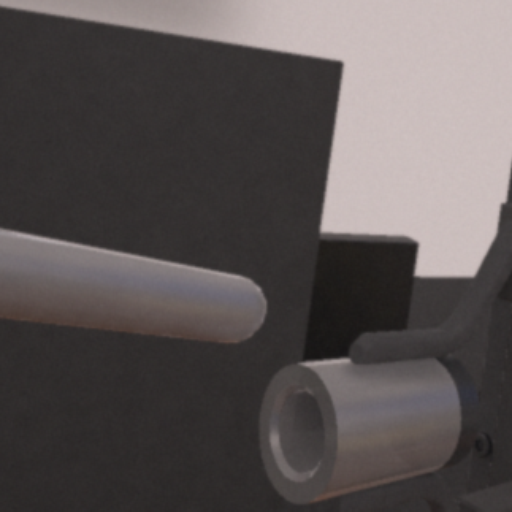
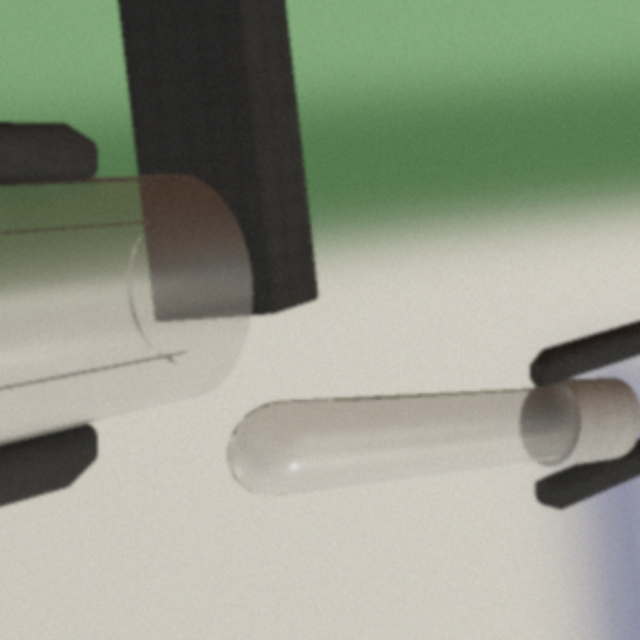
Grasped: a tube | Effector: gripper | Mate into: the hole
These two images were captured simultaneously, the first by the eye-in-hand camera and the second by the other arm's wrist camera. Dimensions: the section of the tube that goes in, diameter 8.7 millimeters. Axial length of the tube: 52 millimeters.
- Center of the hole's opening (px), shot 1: (296, 432)
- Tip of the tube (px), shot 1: (256, 312)
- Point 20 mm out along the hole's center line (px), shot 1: (159, 455)
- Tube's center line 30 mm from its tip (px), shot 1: (40, 279)
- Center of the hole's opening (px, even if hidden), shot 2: (178, 286)
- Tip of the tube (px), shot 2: (234, 452)
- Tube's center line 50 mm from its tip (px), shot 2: (599, 418)
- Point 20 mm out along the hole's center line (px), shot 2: (371, 260)
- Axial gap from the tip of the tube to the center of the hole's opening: 7.3 mm
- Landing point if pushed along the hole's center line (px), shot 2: (154, 476)
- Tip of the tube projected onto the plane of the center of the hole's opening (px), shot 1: (301, 311)

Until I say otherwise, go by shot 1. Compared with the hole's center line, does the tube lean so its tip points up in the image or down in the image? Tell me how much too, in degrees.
Down, 8°

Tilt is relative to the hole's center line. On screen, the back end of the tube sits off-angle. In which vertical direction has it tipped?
Up

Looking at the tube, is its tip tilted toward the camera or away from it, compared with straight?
away

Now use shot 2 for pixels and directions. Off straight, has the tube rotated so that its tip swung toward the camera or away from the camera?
Away from the camera

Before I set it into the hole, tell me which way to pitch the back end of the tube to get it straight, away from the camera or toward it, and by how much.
Away from the camera by 3°
